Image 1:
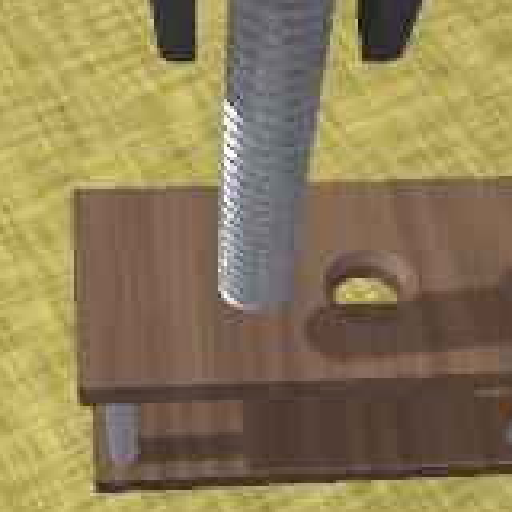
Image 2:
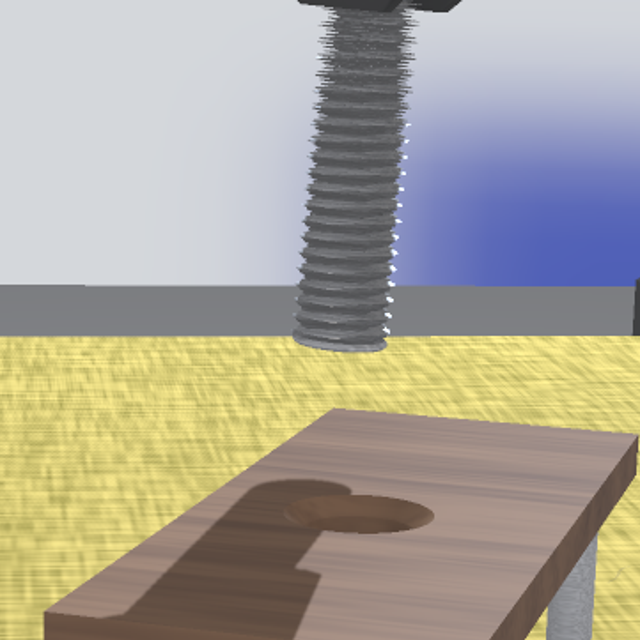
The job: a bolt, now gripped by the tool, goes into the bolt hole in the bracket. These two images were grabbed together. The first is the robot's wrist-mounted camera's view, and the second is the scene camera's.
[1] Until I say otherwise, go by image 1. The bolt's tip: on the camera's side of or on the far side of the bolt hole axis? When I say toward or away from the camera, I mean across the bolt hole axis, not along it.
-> Camera's side

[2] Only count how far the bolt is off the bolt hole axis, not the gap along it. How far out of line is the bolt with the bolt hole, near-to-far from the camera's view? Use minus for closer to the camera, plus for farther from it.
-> -14 mm

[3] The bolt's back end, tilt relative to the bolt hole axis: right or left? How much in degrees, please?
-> Left, 2°

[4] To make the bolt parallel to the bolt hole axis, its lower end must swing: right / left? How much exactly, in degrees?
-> Left, 2°

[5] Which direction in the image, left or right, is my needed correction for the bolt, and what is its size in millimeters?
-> Right, 16 mm

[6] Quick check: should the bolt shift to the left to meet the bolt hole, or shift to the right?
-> It should shift to the right.

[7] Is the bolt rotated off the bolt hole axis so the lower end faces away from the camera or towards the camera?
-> Towards

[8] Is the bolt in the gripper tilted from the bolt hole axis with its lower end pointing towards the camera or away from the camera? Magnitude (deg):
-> Towards, 3°

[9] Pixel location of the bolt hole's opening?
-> (372, 287)

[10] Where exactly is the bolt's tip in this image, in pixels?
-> (253, 282)

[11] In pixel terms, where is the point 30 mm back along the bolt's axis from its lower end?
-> (274, 67)

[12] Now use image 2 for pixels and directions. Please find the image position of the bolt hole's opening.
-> (358, 513)

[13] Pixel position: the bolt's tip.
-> (339, 344)

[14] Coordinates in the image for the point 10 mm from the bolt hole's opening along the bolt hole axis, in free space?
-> (362, 408)

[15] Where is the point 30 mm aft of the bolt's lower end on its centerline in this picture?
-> (367, 41)

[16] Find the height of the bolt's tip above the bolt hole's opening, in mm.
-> 12 mm

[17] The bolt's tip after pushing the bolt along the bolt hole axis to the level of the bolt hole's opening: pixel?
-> (336, 460)

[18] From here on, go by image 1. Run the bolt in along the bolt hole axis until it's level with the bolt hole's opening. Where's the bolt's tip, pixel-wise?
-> (245, 337)
